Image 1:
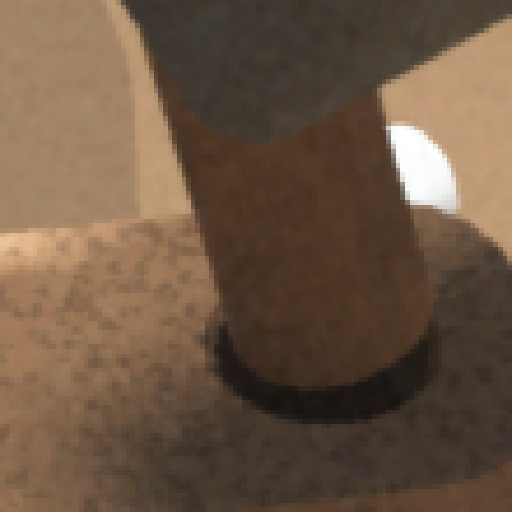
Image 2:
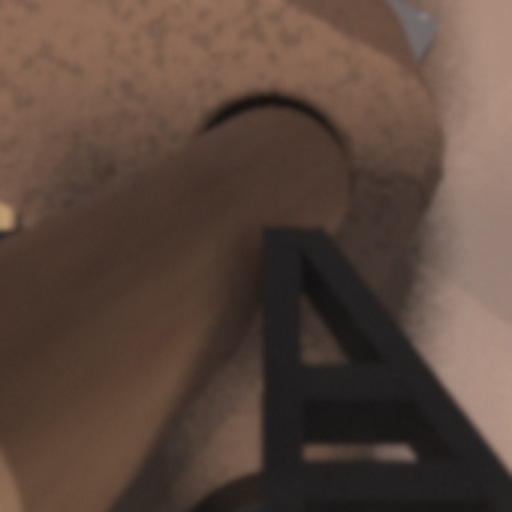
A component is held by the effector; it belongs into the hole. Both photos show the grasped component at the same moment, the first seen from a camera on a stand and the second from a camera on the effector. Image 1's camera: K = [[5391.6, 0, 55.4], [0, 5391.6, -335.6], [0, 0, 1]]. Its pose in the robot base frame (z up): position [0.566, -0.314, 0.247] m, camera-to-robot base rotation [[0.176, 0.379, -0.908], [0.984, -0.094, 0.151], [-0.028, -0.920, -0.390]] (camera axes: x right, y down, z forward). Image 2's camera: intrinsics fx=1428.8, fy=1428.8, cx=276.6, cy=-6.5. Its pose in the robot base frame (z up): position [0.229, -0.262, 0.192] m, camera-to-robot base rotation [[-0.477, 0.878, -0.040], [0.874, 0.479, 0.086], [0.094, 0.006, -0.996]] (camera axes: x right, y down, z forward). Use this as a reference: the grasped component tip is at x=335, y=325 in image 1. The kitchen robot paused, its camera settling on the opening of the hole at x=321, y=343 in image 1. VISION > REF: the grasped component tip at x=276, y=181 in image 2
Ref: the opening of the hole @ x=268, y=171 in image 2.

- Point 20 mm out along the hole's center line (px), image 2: x=266, y=243
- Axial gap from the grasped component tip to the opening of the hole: 1.7 mm
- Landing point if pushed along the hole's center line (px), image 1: x=334, y=343
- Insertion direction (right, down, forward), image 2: [0.00, -0.18, 0.98]
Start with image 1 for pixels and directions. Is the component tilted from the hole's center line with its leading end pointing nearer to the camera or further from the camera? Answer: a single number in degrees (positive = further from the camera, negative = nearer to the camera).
2
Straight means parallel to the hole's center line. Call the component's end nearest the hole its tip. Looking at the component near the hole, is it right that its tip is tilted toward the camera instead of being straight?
No
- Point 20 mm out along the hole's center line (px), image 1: x=332, y=125
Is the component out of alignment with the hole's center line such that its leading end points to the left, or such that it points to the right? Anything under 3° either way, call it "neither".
Right
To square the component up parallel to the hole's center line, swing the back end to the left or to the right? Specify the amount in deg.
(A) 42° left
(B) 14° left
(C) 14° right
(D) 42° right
C
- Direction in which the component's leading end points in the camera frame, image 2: [0.20, -0.04, 0.98]
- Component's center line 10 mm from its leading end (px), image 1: x=305, y=221
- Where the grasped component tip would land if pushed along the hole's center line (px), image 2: x=276, y=176
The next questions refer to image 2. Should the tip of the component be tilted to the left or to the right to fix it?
The tip should be tilted to the left.
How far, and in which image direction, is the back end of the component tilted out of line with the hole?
12° to the left
